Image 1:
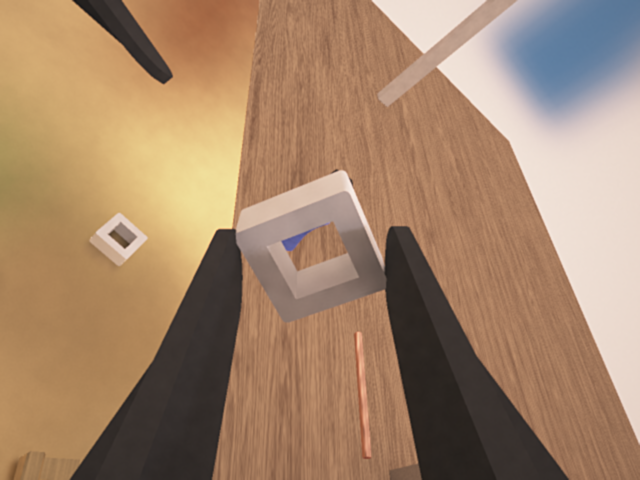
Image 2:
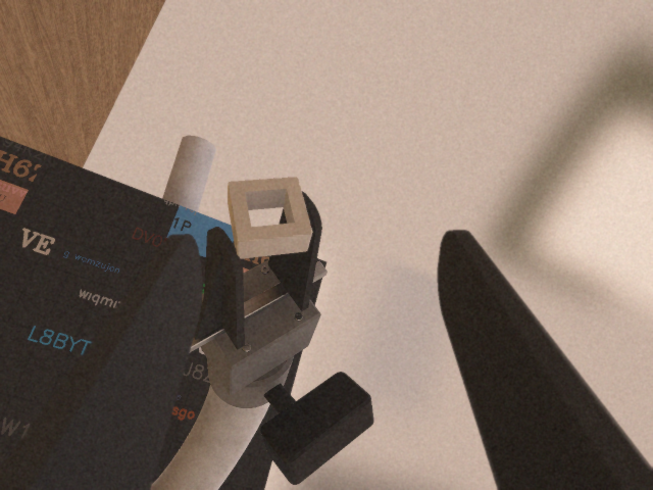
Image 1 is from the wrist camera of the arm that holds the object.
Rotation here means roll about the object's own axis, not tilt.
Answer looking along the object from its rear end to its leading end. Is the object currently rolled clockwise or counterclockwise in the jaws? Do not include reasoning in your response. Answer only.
counterclockwise
